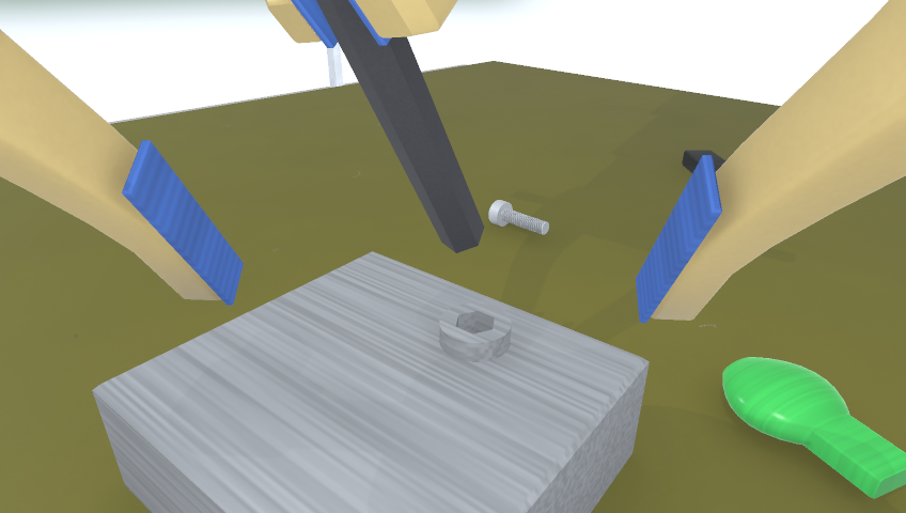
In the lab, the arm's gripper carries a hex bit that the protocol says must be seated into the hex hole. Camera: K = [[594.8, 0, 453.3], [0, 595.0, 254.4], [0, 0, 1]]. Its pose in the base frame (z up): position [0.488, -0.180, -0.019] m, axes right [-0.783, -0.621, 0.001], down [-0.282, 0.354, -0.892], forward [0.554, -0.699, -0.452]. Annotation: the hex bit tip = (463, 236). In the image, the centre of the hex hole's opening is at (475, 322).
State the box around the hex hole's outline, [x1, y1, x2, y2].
[456, 311, 494, 333]
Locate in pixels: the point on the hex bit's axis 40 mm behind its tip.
(376, 46)
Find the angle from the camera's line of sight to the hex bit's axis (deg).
40 deg
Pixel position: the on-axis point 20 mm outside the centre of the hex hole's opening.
(477, 228)
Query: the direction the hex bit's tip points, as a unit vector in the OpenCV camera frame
[0.28, 0.56, 0.78]
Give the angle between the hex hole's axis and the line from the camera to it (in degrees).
57 deg
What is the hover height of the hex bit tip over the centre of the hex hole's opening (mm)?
20.0 mm
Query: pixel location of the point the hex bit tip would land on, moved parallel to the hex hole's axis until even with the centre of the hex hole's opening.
(462, 331)
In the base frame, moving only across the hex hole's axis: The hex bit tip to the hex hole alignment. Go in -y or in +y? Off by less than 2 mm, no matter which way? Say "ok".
-y
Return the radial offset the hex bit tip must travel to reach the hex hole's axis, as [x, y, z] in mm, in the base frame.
[0.0, -4.0, 0.0]
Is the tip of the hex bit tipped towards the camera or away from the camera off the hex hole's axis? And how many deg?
away, 28 deg
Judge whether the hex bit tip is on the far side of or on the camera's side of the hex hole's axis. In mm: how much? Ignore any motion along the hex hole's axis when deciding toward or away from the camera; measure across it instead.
camera's side, 3.2 mm
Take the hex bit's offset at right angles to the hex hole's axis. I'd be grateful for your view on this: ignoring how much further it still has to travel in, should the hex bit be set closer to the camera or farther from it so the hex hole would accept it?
farther
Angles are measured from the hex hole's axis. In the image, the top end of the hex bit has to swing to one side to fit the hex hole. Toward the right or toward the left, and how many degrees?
Toward the right, 16°
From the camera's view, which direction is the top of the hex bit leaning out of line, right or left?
Left
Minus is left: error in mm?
-2.4 mm
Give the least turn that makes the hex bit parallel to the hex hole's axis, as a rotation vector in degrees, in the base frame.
[31, 3, 0]
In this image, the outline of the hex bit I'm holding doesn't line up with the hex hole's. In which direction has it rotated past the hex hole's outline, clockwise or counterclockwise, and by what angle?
Clockwise, 14°.
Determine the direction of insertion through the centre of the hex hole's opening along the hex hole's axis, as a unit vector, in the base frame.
[0.00, 0.00, -1.00]
